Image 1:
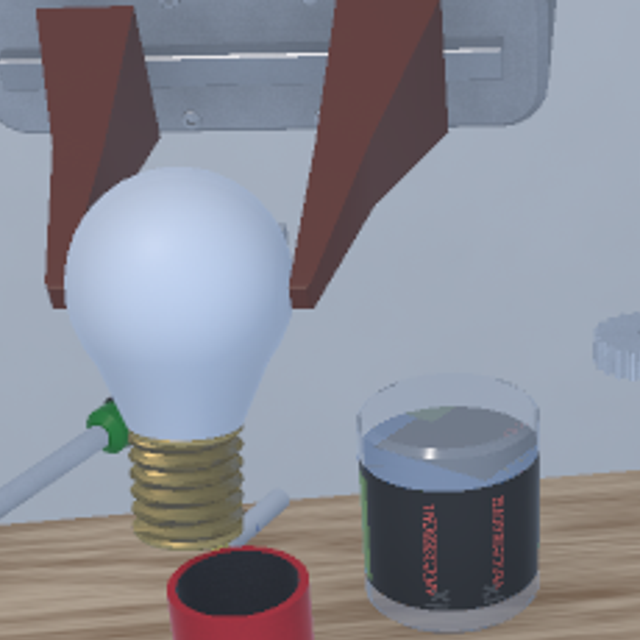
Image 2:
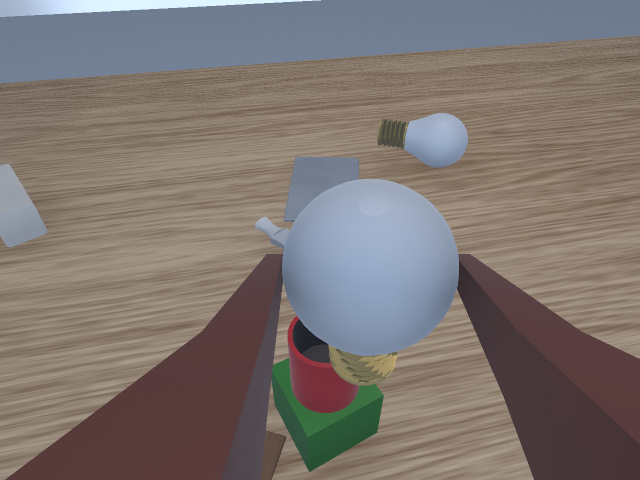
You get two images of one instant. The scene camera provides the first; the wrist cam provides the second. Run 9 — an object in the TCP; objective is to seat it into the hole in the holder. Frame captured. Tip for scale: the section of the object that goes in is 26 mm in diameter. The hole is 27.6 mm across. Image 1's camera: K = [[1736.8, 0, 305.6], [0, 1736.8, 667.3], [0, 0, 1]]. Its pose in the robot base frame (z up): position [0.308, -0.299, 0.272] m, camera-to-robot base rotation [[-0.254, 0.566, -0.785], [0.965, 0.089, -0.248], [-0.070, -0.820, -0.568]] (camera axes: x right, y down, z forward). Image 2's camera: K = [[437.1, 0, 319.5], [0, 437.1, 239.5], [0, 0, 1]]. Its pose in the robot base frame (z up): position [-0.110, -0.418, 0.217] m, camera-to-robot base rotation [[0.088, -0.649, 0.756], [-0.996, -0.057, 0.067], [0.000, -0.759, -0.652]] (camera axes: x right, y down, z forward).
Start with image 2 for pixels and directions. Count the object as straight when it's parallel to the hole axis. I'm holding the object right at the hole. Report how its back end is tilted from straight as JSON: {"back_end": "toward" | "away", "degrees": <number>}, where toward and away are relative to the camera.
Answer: {"back_end": "toward", "degrees": 9.2}

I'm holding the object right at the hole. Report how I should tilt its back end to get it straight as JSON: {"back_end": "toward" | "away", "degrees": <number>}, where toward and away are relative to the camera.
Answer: {"back_end": "away", "degrees": 9.2}

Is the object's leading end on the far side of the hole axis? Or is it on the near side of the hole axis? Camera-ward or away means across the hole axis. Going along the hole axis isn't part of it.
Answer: Near side

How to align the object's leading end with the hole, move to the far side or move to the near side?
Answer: Far side

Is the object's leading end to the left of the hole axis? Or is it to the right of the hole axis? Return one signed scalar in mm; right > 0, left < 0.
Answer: +14.7
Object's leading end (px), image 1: [188, 531]
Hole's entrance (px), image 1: [237, 582]
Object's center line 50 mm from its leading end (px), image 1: [181, 313]
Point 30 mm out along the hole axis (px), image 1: [224, 462]
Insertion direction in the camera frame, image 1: [0.07, 0.82, 0.57]
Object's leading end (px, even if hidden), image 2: [362, 354]
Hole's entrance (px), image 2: [325, 334]
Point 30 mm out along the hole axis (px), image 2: [326, 283]
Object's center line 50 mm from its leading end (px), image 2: [367, 278]
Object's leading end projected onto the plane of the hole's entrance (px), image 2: [361, 361]
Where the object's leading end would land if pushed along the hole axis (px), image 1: [191, 550]
